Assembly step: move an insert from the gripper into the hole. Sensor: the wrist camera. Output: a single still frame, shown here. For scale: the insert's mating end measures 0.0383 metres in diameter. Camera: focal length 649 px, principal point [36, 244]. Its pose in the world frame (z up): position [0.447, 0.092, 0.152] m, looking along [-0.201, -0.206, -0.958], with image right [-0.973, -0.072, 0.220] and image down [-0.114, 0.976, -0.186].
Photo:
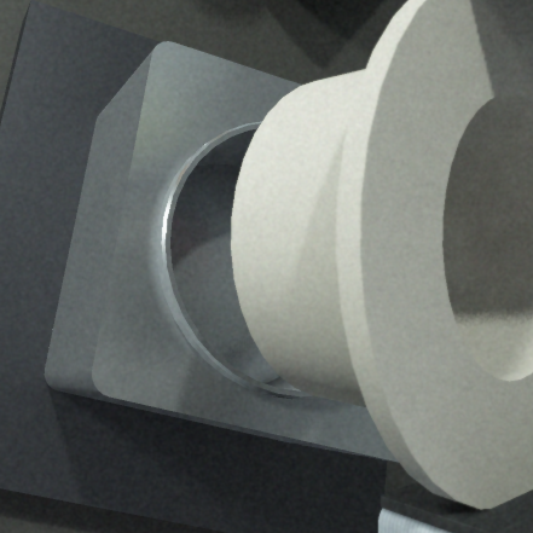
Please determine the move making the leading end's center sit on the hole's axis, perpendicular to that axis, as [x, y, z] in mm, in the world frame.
[-9.8, -3.3, 0.0]
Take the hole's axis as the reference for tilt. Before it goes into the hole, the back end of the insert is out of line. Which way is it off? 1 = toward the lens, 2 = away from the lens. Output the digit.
2
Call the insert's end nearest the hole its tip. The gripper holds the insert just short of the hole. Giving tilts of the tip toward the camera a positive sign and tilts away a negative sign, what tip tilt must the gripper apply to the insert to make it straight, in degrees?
-16°
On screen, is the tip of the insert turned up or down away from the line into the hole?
up
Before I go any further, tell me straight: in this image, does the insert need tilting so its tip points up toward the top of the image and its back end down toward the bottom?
No
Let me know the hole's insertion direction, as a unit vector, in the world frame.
[0.00, 0.00, -1.00]
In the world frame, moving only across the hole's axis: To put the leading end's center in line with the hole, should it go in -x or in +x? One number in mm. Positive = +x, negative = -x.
-10
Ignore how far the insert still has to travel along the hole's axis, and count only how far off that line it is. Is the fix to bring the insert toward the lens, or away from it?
Away from the lens, 10 mm.
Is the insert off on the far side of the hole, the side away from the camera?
No
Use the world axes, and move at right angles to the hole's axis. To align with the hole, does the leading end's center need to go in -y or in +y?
-y
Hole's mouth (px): [294, 254]
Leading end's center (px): [340, 238]
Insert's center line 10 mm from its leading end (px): [425, 238]
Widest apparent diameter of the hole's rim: 270 px
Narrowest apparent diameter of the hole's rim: 230 px
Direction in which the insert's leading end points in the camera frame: [-0.52, 0.00, 0.85]
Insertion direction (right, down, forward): [-0.22, 0.19, 0.96]
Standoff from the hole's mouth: 24 mm
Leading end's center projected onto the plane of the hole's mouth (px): [239, 268]
